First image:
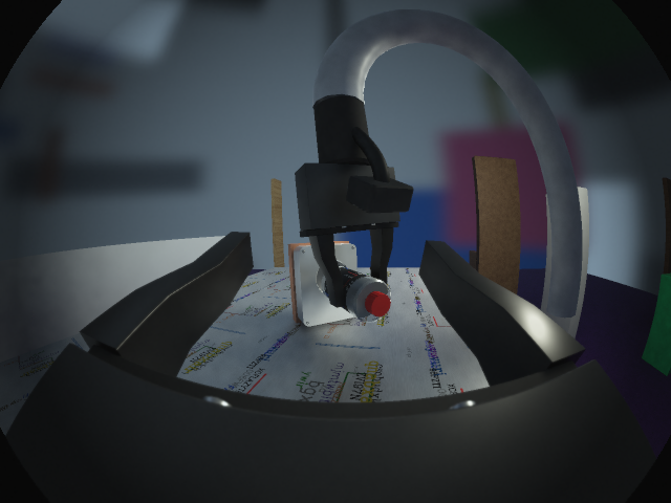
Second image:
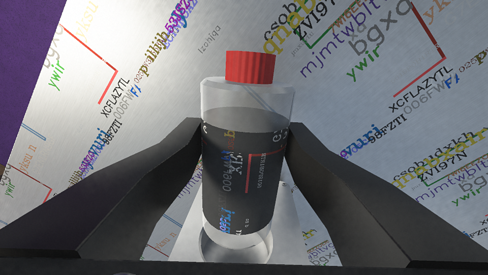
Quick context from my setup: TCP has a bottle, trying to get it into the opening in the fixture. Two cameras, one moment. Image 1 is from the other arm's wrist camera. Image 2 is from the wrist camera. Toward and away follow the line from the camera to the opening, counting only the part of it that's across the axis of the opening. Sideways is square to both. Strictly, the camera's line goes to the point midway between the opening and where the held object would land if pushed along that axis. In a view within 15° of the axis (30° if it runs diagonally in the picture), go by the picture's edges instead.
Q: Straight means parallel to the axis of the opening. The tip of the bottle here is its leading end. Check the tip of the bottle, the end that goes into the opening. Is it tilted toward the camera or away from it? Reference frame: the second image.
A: Toward the camera
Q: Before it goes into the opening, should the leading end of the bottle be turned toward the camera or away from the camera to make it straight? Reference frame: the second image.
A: away
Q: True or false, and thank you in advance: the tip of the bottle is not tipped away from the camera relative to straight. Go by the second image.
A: True
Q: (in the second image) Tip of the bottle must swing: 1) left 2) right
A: 2
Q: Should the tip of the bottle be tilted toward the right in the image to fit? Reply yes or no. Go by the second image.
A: yes
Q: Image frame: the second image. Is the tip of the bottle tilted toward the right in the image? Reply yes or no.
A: no
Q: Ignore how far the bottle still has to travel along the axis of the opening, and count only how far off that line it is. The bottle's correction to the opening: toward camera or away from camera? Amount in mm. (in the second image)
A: Toward camera, 5.1 mm.
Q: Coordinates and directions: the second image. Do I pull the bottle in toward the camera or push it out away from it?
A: Pull it in toward the camera, 5.1 mm.
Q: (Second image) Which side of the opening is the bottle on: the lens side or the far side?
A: the far side
